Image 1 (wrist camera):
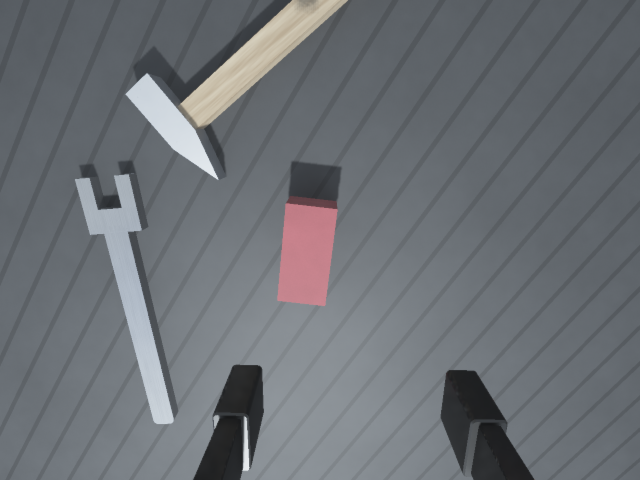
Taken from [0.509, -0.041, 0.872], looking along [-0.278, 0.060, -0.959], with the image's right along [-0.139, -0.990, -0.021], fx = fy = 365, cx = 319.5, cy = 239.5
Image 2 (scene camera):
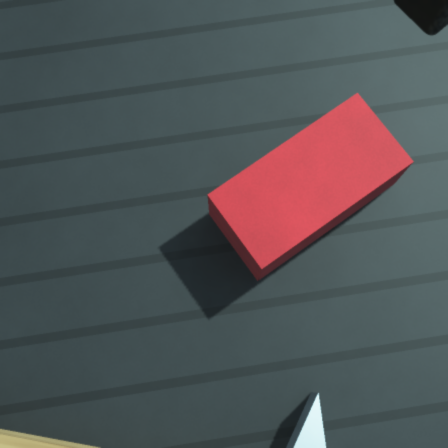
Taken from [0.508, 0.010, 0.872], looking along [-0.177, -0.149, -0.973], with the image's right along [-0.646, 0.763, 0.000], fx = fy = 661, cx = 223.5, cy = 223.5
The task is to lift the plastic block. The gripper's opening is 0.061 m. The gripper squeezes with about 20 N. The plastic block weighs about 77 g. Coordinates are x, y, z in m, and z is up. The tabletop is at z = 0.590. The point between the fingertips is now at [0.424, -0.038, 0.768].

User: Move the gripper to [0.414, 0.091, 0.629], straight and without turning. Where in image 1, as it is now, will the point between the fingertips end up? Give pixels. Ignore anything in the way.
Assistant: [166, 292]

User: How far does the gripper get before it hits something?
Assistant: All the way

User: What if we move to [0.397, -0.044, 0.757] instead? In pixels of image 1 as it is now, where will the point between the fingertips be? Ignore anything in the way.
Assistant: [372, 430]

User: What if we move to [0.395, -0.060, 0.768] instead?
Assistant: [421, 454]
